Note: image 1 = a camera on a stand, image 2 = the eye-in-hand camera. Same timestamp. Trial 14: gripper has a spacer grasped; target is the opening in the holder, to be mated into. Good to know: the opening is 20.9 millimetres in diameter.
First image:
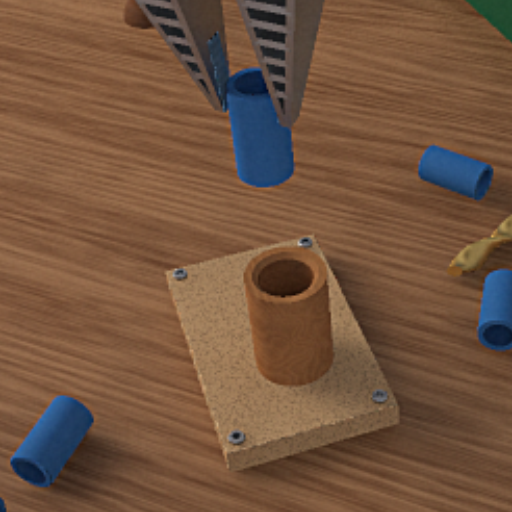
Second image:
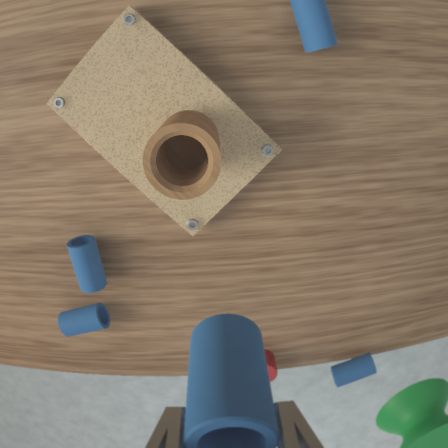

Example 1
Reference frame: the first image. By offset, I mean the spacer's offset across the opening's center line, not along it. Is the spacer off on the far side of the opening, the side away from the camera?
No
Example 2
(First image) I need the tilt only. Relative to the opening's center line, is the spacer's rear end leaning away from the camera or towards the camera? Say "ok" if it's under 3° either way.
ok
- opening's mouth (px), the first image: (285, 273)
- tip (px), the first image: (265, 169)
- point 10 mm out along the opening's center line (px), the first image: (283, 253)
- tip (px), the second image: (226, 341)
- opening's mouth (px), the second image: (181, 162)
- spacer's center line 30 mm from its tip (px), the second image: (231, 441)
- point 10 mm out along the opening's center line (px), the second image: (179, 169)
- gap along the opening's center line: 71 mm
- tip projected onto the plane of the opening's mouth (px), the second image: (220, 225)
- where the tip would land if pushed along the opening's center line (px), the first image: (285, 333)
